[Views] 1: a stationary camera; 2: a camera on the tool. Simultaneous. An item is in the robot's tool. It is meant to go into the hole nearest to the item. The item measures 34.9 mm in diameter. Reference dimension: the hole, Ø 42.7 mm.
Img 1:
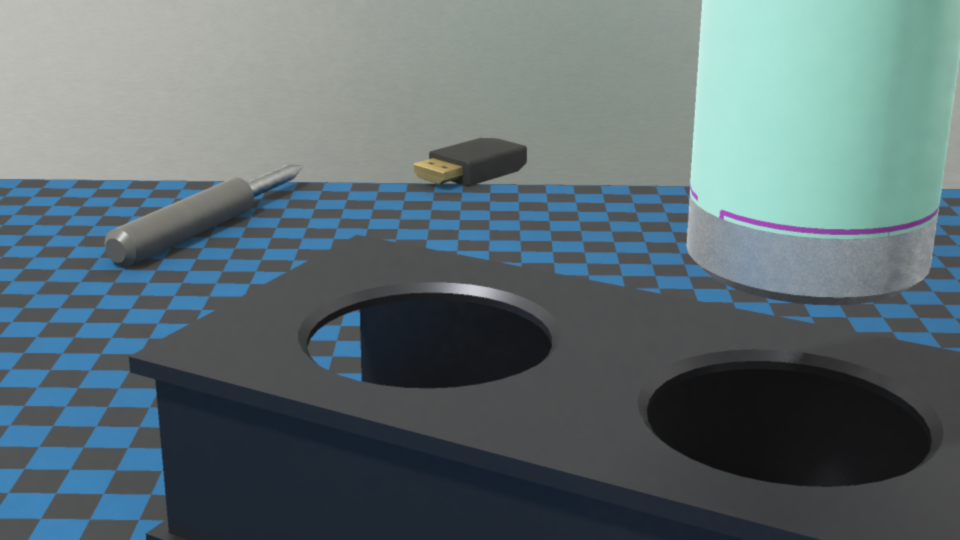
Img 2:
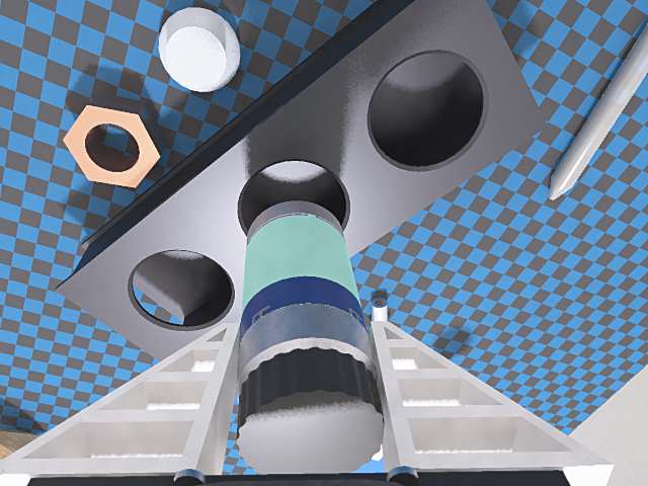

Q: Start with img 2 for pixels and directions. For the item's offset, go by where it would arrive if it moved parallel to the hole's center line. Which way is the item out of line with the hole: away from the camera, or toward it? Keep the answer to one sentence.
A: It is out of line toward the camera.
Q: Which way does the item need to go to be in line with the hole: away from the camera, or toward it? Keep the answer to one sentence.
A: It needs to go away from the camera.
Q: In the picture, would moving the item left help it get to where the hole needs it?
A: No
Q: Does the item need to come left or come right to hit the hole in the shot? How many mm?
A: Right, 0.6 mm
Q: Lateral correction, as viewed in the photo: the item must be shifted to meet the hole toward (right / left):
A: Right
